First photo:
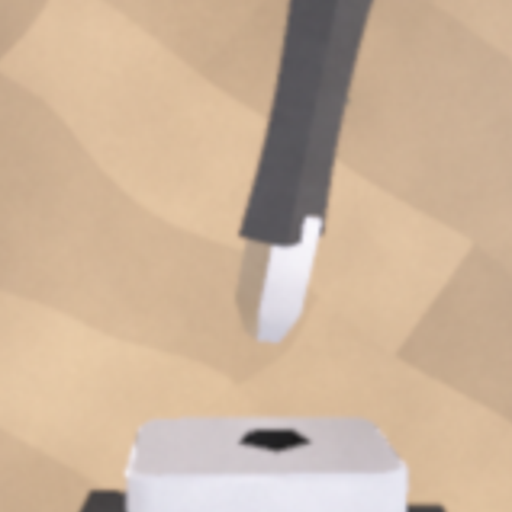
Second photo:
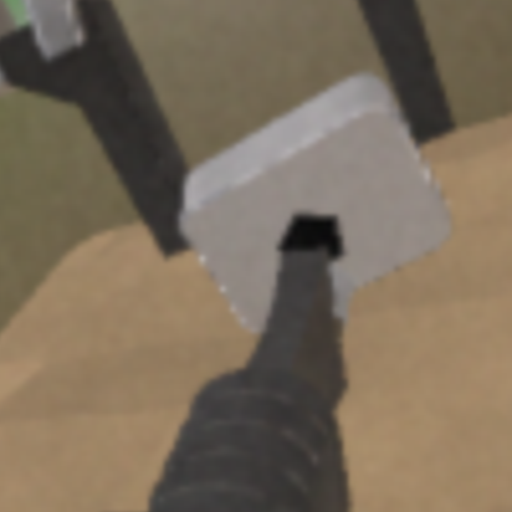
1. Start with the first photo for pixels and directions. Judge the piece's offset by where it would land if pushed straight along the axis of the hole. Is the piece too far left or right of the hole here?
left

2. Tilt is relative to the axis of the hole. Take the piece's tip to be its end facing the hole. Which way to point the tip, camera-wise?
Toward the camera.

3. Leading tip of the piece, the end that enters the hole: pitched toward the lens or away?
Away

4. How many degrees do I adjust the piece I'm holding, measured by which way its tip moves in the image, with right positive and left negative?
11°

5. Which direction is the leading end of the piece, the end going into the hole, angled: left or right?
left
